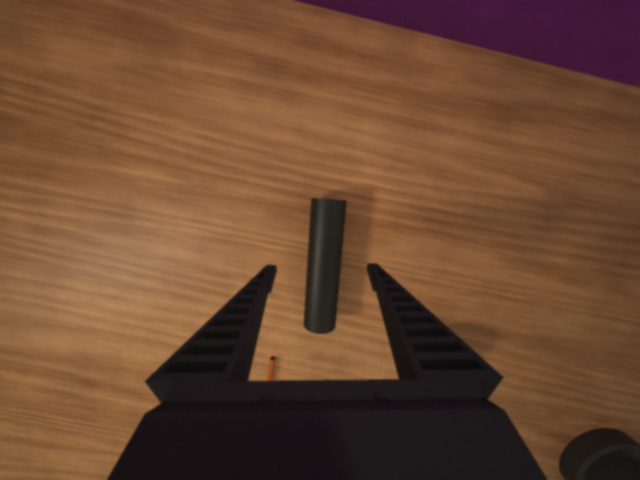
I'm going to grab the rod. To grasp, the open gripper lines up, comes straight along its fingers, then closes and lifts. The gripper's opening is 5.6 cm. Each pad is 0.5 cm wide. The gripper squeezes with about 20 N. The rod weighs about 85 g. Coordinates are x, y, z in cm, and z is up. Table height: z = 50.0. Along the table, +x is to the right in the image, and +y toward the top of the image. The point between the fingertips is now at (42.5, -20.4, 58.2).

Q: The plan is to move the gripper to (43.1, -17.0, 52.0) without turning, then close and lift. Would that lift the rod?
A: Yes

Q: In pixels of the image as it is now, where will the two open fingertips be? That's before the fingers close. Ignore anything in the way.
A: (296, 208) and (360, 207)

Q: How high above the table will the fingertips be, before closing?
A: 2.0 cm
